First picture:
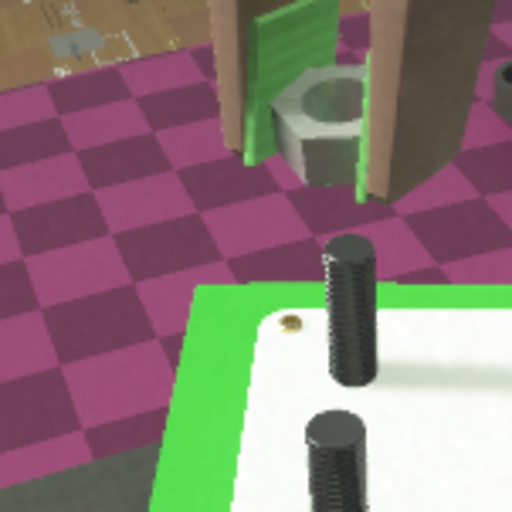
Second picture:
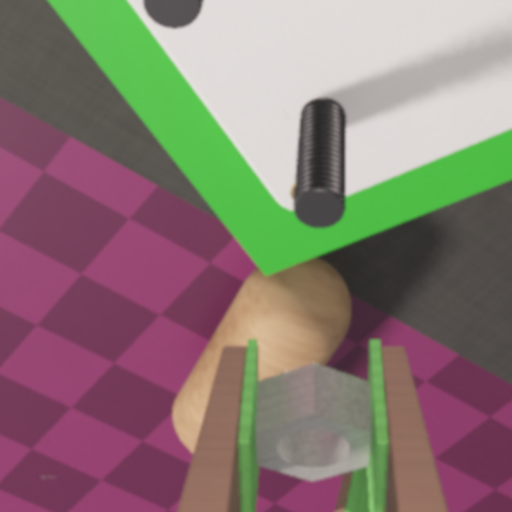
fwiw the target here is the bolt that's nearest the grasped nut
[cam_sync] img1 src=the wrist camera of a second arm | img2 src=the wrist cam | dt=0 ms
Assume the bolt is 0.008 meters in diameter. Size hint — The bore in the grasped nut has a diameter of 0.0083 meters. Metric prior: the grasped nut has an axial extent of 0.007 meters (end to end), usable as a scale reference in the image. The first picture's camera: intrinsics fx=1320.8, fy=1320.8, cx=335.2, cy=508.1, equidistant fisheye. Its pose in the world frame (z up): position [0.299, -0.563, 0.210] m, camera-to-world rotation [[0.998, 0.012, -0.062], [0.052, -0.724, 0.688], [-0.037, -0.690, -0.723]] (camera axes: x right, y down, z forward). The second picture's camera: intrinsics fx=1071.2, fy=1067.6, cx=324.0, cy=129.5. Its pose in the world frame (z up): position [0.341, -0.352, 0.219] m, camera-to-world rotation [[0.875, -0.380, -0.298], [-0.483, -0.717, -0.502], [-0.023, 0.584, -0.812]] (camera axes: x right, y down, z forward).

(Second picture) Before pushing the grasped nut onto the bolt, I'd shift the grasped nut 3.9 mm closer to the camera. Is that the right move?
Not yet. That move goes the wrong way. Tilt the grasped nut's rear end 8.2° closer to the camera, pivoting on its leading end. Move the grasped nut 3.9 mm farther from the camera. Then slide it straight on.
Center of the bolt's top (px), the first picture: [335, 428]
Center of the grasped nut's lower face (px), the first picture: [344, 149]
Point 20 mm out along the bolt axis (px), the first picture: [329, 302]
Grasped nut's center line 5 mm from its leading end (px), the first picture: [340, 113]
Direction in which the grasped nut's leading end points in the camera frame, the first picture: [0.09, 0.58, 0.81]
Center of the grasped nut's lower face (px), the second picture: [313, 396]
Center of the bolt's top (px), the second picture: [319, 210]
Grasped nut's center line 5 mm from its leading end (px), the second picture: [313, 435]
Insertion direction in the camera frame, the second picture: [0.02, -0.58, 0.81]
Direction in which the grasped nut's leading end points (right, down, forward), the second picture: [0.00, -0.69, 0.72]
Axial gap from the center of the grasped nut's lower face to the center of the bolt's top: 38.8 mm
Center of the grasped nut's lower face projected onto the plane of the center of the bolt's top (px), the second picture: [321, 189]
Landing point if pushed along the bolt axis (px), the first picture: [354, 411]
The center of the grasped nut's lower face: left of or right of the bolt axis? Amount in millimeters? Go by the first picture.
Right, 2.5 mm
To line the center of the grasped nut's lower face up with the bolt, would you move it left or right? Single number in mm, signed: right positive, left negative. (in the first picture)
-2.5
